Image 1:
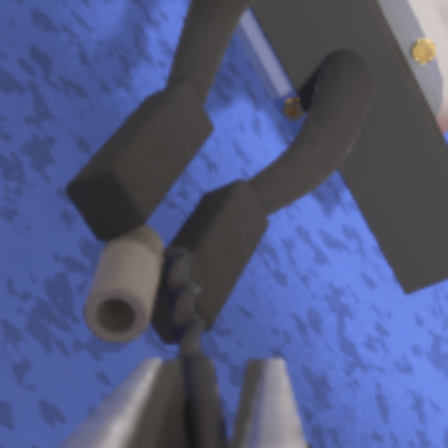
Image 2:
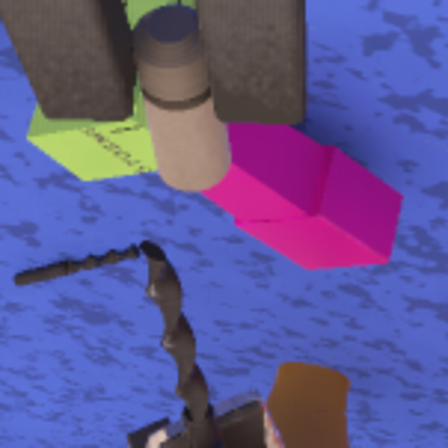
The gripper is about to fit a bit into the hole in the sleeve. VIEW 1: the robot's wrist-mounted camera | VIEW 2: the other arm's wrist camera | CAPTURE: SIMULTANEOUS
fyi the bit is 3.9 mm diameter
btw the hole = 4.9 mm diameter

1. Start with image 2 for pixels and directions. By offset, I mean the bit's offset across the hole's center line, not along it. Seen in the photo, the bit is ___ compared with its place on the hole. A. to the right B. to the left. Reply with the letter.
B
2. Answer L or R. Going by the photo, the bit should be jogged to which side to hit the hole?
R
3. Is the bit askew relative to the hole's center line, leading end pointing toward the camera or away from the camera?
away
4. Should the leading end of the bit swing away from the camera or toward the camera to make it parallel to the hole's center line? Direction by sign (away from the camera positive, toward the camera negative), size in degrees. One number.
-7.5
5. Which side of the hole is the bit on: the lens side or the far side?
the lens side
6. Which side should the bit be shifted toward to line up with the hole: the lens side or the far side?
the far side
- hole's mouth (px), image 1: x=116, y=316
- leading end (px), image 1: x=177, y=254
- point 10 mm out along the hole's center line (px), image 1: x=106, y=351
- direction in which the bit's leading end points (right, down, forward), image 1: [-0.20, -0.47, 0.86]
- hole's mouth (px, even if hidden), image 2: x=194, y=162
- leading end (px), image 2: x=152, y=250
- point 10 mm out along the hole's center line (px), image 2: x=202, y=211
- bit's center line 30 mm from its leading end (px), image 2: x=195, y=405
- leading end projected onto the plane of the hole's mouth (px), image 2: x=152, y=248
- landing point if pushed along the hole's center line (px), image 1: x=177, y=253
